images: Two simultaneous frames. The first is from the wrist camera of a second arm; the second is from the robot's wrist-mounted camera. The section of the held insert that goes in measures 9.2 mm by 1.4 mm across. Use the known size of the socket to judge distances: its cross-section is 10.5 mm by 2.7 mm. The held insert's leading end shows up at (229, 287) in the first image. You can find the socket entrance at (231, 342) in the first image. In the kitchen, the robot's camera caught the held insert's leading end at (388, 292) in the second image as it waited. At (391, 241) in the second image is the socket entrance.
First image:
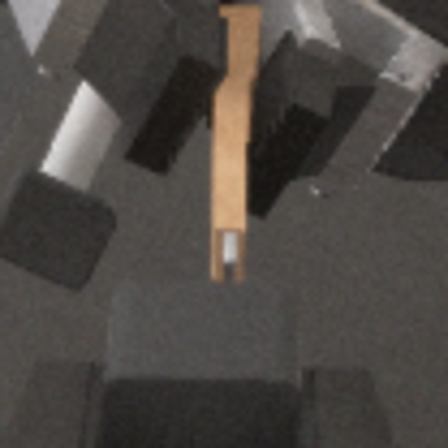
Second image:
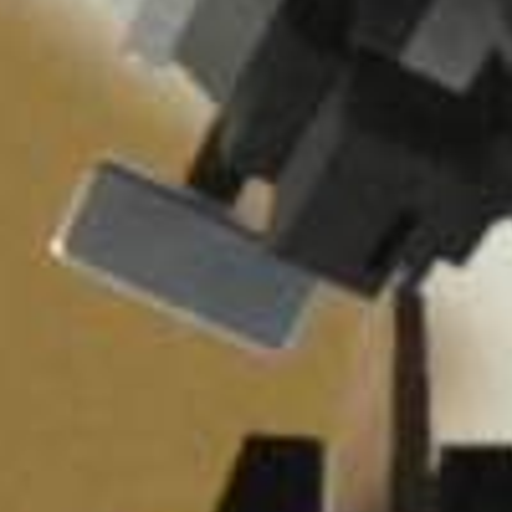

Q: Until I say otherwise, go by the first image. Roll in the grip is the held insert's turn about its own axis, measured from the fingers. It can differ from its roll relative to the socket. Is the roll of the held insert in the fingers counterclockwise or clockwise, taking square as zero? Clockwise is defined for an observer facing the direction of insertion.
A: clockwise
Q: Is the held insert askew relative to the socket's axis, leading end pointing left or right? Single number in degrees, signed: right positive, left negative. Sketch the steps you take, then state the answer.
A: Leading end at (229, 287)
50 mm back along its center line: (229, 88)
If it were straight, that would be at (228, 85)
The difference has a component of 1.0 px right
At about 6.24 px/mm, that's 1.0 / 6.24 = 0.2 mm
Its rear end leans asin(0.2 / 50) = 0° that way
Final answer: 0
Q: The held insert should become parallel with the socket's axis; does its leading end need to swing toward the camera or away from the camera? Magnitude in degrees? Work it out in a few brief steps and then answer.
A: Leading end at (229, 287)
50 mm back along its center line: (229, 88)
If it were straight, that would be at (228, 85)
The difference has a component of 3.1 px away from the camera
At about 5.39 px/mm, that's 3.1 / 5.39 = 0.6 mm
Its rear end leans asin(0.6 / 50) = 1° that way, so its leading end points toward the camera
Final answer: away, 1°
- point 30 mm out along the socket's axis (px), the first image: (231, 194)
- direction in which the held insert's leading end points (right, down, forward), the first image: [-0.04, 0.47, -0.88]
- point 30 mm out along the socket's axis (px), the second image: (383, 412)
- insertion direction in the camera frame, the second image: [0.05, -0.51, 0.86]
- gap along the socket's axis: 10.4 mm
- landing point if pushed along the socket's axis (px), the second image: (391, 239)
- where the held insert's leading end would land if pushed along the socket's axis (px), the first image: (229, 344)
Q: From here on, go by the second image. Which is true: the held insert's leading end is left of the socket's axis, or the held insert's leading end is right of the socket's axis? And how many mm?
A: left, 0.1 mm
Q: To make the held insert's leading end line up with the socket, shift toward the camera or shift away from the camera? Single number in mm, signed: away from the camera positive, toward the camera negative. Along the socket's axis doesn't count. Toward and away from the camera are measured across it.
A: 0.4
